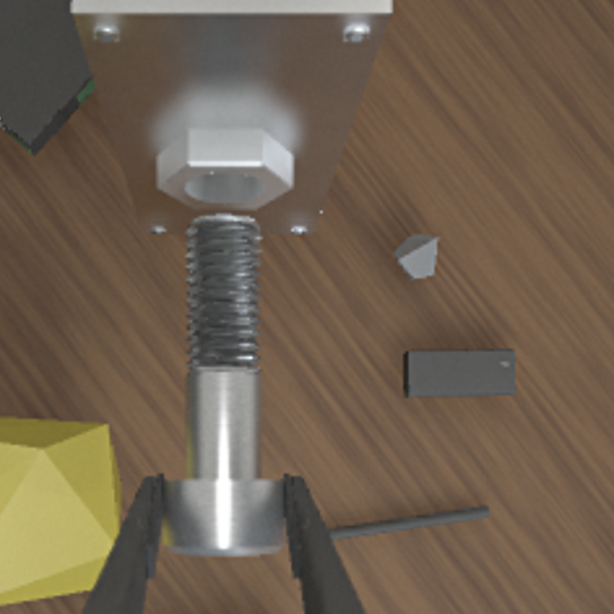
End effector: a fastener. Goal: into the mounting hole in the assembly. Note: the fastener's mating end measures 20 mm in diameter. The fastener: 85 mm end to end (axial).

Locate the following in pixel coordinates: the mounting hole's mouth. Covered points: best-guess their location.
(225, 188)
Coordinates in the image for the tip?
(223, 226)
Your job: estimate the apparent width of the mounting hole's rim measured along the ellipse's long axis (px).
80 px
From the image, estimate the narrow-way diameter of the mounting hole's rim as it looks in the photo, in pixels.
31 px
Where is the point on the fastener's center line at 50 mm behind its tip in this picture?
(223, 415)
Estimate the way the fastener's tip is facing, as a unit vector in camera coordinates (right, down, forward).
[0.00, -1.00, 0.06]
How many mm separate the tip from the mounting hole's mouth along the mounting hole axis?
10 mm
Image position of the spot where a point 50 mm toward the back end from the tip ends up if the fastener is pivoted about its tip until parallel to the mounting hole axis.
(223, 415)
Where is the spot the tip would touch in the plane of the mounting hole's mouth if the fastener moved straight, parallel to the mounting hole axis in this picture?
(223, 188)
